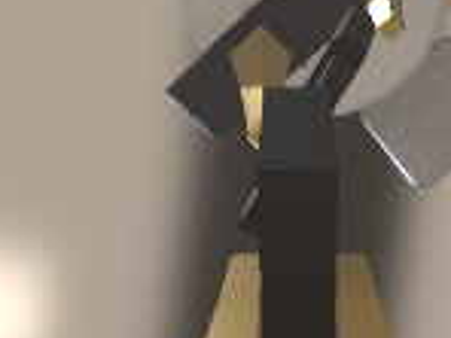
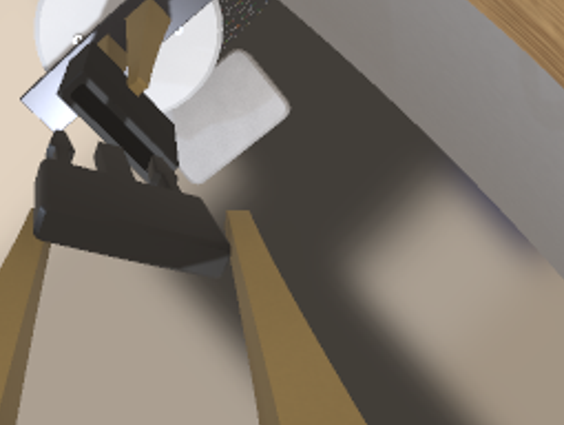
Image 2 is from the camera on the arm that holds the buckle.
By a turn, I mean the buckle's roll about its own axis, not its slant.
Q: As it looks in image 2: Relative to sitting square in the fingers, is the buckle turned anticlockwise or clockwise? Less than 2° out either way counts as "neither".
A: Clockwise
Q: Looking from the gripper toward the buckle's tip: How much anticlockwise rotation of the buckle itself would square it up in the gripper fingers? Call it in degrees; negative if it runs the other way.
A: +18
